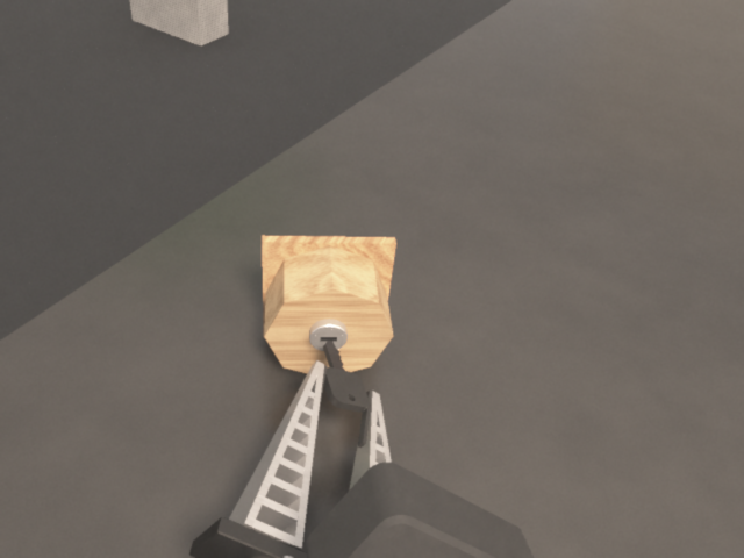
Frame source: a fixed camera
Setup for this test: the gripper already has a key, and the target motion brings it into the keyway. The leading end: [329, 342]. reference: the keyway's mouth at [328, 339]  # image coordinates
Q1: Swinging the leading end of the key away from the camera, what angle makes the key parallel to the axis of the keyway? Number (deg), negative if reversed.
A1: 1
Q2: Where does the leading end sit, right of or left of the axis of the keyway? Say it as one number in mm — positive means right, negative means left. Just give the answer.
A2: 0.2
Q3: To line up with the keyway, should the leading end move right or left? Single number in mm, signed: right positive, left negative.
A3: -0.2
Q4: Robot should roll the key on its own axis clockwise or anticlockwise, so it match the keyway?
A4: anticlockwise
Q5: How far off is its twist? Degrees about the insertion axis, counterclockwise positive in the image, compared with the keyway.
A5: -30
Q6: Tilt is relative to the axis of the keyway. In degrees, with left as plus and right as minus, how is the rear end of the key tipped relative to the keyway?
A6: -12°
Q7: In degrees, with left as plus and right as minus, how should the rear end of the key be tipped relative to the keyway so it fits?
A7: +12°
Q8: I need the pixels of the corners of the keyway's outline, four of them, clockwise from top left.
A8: [320, 337], [337, 336], [336, 341], [319, 341]
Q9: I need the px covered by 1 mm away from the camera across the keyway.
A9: 1.4
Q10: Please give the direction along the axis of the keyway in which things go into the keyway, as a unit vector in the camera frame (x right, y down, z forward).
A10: [-0.09, -0.66, 0.74]
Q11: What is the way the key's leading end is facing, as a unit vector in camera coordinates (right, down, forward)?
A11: [-0.29, -0.66, 0.70]
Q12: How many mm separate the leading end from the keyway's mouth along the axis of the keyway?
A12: 2.9 mm
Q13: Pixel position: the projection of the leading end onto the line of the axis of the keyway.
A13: [328, 343]
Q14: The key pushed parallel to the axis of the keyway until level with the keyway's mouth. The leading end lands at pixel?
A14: [329, 338]
